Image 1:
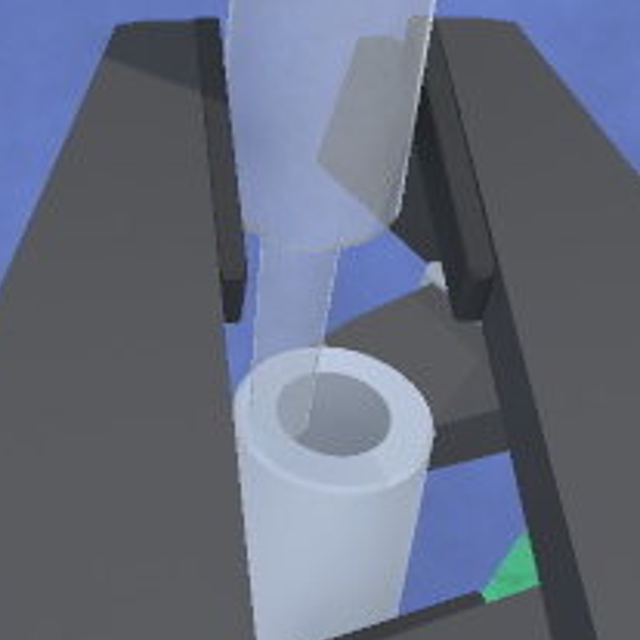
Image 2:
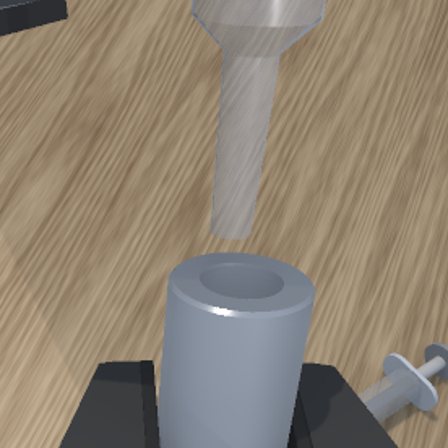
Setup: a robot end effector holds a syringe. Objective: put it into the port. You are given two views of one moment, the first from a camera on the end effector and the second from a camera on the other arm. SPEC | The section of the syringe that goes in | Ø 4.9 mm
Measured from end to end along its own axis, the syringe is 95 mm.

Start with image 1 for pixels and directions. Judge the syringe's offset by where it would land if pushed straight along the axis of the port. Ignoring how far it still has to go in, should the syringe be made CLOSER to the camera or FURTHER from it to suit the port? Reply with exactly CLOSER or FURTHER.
FURTHER
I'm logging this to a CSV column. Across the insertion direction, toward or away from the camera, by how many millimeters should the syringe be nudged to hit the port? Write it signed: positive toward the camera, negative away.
-4.0
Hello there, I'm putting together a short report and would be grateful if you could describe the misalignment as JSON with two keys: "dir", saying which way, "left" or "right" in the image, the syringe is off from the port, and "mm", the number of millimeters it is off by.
{"dir": "left", "mm": 3.6}
